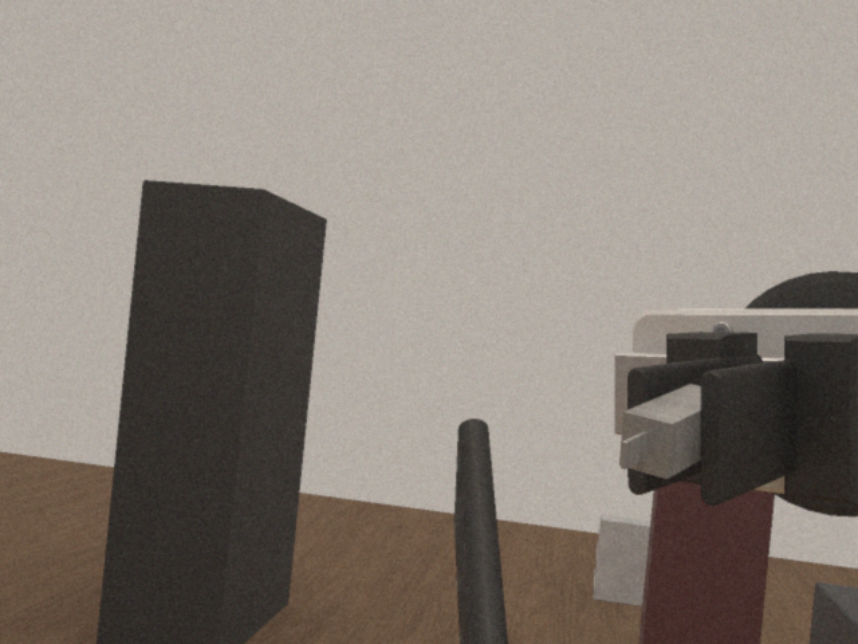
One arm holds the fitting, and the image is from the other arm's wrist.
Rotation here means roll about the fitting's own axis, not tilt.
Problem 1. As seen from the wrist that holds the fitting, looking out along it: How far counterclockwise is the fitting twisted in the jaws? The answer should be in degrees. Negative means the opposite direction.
+9
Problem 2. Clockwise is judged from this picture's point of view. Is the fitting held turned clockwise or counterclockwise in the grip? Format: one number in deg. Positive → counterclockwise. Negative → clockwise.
-9
